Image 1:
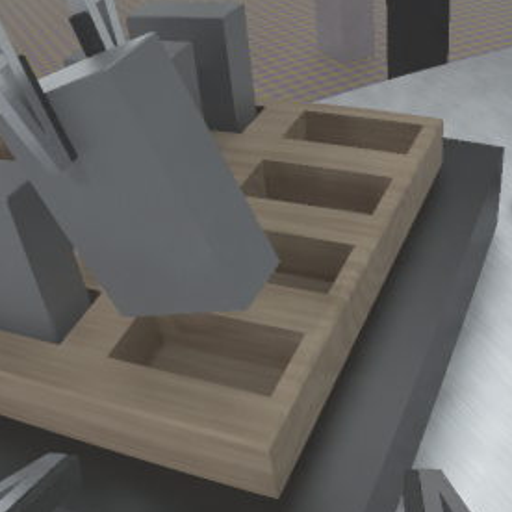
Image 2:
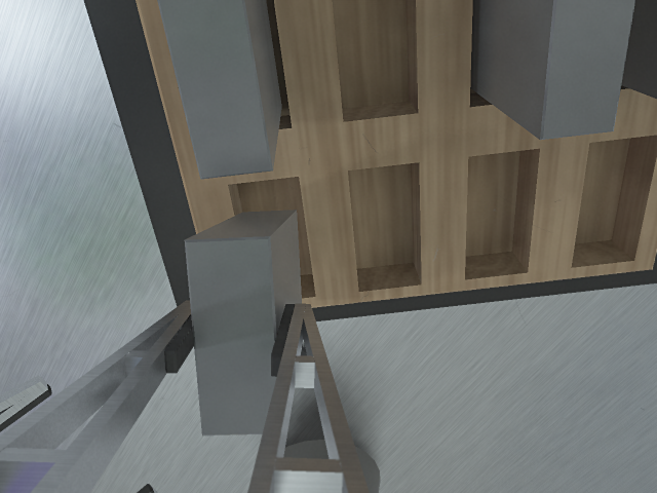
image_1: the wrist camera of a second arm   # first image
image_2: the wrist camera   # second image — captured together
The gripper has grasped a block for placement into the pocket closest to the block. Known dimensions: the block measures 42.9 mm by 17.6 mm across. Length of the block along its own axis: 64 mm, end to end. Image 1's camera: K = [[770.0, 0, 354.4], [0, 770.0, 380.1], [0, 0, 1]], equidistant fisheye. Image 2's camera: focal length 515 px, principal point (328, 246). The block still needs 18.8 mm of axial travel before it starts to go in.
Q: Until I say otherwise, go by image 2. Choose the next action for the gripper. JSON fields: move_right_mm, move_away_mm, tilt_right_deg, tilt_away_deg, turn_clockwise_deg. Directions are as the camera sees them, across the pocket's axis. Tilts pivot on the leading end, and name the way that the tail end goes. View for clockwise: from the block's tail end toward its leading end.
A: {"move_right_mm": -0.8, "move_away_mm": -1.4, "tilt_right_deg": 6, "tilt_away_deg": 19, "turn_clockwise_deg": -4}
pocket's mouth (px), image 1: (204, 345)
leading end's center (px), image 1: (198, 291)
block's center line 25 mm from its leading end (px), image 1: (149, 212)
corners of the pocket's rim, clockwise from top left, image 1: (149, 300), (305, 333), (270, 397), (106, 357)
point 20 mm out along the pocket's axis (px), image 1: (191, 288)
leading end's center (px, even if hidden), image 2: (274, 275)
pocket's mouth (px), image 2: (274, 244)
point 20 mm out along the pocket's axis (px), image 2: (271, 273)
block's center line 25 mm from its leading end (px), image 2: (262, 294)
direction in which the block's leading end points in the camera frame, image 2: [0.02, -0.16, 0.99]
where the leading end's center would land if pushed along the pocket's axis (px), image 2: (276, 247)
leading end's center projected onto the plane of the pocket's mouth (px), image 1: (210, 345)
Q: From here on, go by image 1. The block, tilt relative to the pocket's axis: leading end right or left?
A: right
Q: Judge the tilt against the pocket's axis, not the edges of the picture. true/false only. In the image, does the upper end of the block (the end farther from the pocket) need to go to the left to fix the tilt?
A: false
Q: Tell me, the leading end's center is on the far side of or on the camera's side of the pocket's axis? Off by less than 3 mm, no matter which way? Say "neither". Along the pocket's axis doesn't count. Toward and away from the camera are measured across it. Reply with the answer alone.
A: neither
